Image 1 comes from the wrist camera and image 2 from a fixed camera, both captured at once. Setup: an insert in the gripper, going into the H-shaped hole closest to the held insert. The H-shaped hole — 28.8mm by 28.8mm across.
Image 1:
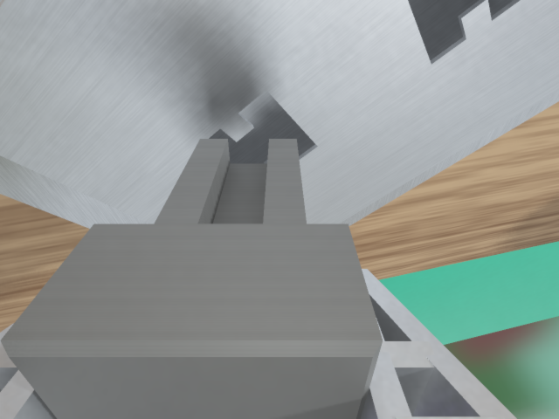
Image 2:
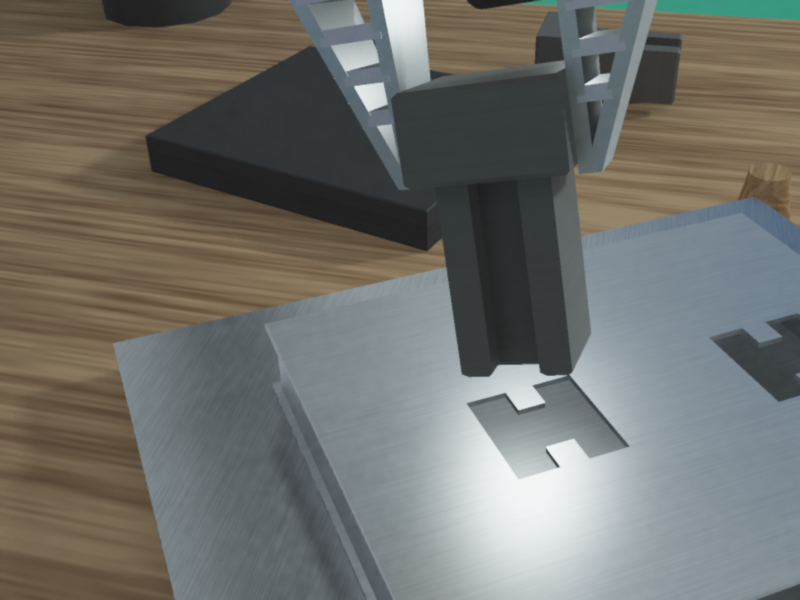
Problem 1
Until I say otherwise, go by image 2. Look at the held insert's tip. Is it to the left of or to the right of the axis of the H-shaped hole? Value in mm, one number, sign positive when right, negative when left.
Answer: -5
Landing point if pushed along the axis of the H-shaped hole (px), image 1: (242, 143)
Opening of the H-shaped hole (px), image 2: (545, 424)
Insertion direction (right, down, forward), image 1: [-0.22, -0.74, 0.64]
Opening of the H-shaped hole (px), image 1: (259, 147)
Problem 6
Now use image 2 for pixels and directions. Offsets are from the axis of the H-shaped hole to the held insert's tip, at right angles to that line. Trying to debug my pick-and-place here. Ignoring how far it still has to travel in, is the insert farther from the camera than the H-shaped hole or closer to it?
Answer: Farther
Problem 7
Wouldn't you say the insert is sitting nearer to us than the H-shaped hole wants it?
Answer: No
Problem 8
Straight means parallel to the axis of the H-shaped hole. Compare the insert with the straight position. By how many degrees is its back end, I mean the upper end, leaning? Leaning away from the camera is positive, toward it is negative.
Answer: +17°
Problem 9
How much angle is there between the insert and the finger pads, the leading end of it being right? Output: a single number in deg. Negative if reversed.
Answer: 0
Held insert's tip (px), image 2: (528, 358)
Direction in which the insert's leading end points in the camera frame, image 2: [0.15, 0.95, 0.27]
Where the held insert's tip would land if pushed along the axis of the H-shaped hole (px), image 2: (525, 413)
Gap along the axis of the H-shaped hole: 17 mm
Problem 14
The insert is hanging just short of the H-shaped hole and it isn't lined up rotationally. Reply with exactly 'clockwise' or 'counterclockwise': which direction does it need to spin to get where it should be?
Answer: counterclockwise
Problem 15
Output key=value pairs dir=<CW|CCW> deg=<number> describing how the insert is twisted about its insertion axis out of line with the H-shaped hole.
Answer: dir=CW deg=39
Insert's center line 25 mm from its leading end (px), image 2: (516, 254)
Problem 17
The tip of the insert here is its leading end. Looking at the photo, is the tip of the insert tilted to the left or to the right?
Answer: To the right.
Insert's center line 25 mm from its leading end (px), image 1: (242, 232)
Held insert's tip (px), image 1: (251, 179)
